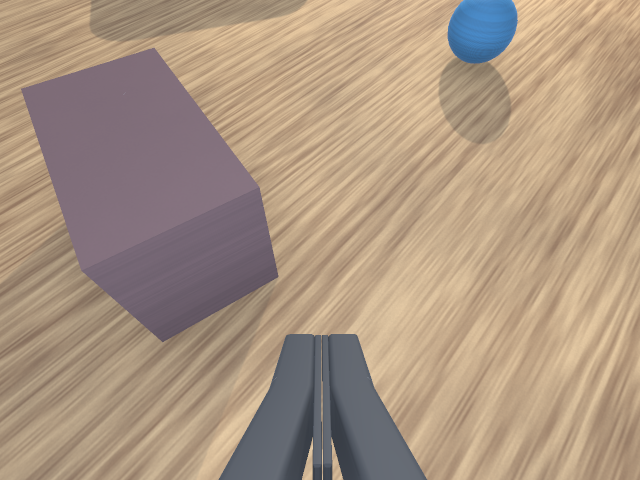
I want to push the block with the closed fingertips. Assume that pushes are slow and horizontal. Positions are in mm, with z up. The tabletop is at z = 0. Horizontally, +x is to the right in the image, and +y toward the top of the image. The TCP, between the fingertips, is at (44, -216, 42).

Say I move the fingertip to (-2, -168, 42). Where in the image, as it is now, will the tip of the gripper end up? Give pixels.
(193, 221)

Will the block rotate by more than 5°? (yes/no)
no
